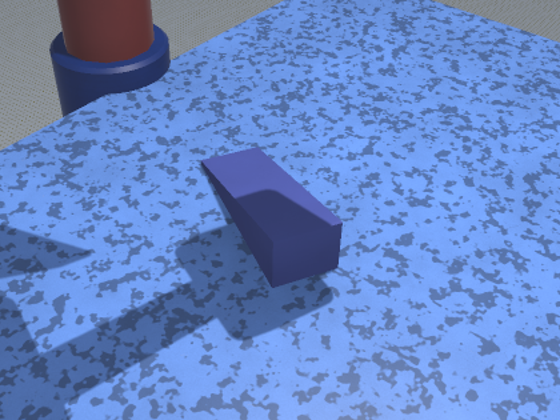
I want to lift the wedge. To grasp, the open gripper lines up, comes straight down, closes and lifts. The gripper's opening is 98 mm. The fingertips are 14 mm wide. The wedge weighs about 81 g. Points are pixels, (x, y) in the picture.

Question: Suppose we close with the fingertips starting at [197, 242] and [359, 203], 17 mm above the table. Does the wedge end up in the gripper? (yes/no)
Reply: yes
